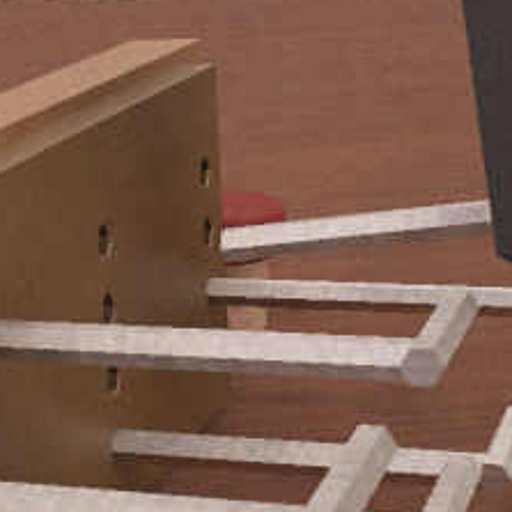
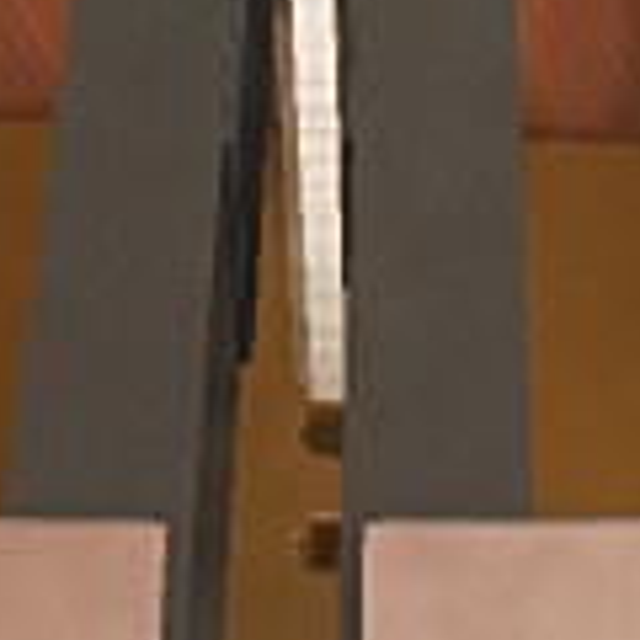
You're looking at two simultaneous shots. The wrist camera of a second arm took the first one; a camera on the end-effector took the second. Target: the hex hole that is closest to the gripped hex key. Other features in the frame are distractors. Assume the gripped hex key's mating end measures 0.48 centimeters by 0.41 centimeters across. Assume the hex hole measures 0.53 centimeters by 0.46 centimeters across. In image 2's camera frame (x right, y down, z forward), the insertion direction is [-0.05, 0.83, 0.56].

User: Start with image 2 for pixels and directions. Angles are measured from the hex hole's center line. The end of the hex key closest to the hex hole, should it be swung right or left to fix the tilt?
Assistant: It should be swung left.
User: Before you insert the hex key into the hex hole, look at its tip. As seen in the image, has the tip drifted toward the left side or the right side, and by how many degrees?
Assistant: The right side, 3 degrees
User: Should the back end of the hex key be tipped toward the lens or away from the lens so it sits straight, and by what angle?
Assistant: Away from the lens, 7°
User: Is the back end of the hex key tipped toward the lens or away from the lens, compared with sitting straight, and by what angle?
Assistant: Toward the lens, 7°
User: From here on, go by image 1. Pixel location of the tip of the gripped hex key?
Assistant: (223, 245)
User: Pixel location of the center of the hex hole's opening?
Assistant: (104, 241)
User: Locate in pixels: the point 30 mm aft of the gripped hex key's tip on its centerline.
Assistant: (440, 222)
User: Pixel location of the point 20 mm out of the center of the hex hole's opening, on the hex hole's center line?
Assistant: (240, 244)
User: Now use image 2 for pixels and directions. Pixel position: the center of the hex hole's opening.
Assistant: (330, 542)
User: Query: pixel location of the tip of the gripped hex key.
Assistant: (330, 375)
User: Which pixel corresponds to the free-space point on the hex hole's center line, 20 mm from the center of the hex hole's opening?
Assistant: (340, 354)
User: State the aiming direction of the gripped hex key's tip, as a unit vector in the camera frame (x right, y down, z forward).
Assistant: [0.00, 0.75, 0.66]
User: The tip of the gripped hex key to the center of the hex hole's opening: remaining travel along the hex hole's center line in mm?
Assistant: 17.4 mm
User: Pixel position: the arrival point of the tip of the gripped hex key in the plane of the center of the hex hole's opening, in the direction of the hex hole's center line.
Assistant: (323, 539)
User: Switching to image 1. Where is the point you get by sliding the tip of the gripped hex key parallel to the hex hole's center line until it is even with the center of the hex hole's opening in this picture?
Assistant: (106, 242)
